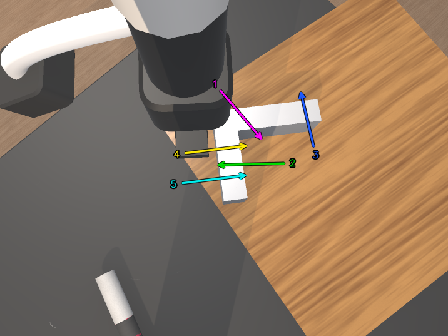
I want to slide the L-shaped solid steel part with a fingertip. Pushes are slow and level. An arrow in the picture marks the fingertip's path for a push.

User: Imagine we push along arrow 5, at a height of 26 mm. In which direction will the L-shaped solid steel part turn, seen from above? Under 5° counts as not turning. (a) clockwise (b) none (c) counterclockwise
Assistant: c
